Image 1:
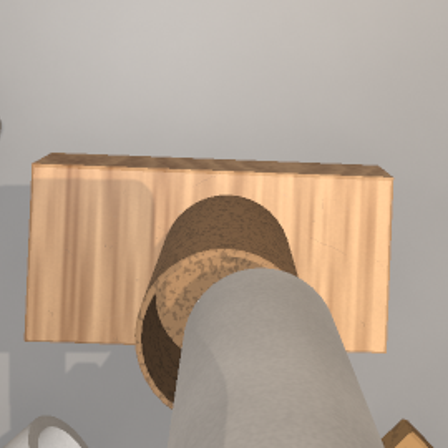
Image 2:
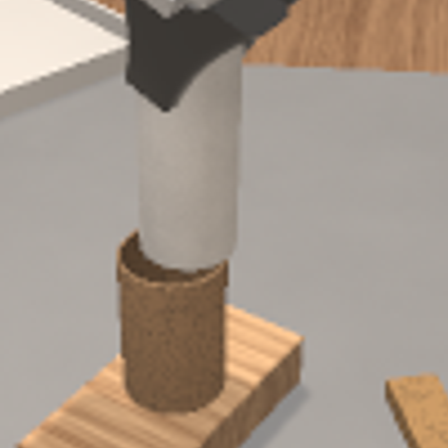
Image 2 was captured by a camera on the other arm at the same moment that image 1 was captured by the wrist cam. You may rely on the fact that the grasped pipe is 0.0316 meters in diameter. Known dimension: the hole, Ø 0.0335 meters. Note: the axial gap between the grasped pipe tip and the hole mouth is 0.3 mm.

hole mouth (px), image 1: x=223, y=338
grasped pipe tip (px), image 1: x=260, y=345
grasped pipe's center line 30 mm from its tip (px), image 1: x=269, y=422
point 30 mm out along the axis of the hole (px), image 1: x=220, y=413
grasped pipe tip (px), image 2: x=188, y=241
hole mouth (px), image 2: x=171, y=252
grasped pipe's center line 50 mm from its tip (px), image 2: x=188, y=104
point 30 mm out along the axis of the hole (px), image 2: x=170, y=173
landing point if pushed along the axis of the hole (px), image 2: x=188, y=242
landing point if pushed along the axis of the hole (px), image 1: x=260, y=344

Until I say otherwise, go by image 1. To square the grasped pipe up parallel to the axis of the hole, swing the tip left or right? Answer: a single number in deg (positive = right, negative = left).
1

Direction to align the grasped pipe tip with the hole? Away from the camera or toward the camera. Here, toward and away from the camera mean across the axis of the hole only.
toward

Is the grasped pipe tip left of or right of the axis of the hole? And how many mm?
right, 8 mm

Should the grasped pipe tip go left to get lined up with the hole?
yes
